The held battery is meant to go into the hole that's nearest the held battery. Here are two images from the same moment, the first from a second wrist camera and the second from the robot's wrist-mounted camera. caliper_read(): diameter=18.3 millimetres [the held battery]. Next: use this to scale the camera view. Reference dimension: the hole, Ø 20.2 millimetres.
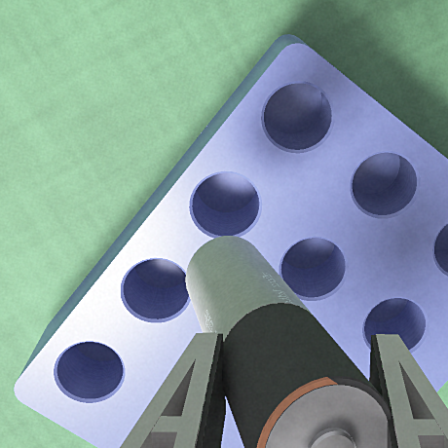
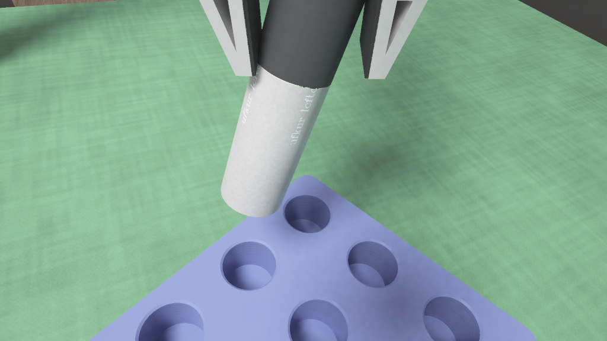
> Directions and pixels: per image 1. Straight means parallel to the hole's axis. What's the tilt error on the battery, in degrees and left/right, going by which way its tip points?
12° left
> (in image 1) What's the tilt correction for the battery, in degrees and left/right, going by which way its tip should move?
12° right
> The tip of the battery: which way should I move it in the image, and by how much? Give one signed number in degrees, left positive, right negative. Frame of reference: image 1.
-12°
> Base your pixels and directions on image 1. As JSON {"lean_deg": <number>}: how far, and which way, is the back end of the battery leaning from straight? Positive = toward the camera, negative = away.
{"lean_deg": 9}
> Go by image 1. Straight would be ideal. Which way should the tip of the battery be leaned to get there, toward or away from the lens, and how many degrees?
Toward the lens, 9°
